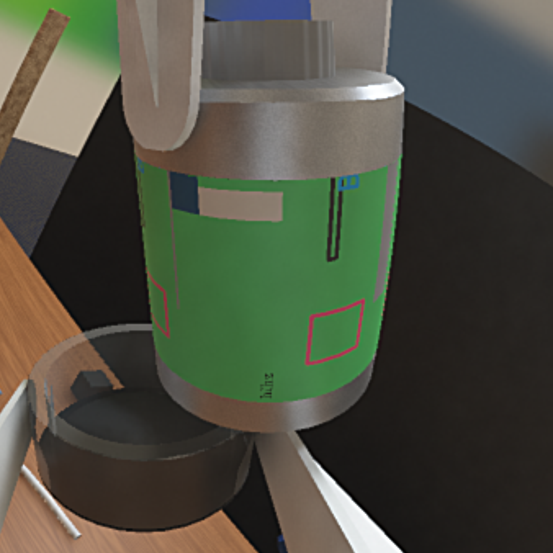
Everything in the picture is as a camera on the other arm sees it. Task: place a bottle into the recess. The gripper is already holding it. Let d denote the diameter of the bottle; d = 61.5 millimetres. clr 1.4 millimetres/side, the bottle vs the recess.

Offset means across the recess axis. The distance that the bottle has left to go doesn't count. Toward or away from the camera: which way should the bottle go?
Away from the camera
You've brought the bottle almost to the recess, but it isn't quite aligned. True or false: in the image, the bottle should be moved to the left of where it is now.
True
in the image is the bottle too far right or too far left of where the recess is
too far right
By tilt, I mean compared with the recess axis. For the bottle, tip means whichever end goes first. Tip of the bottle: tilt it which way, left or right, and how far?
6° to the left
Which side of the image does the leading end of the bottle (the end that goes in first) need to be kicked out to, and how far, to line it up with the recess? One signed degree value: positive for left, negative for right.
6°
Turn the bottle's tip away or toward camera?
toward
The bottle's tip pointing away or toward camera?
away
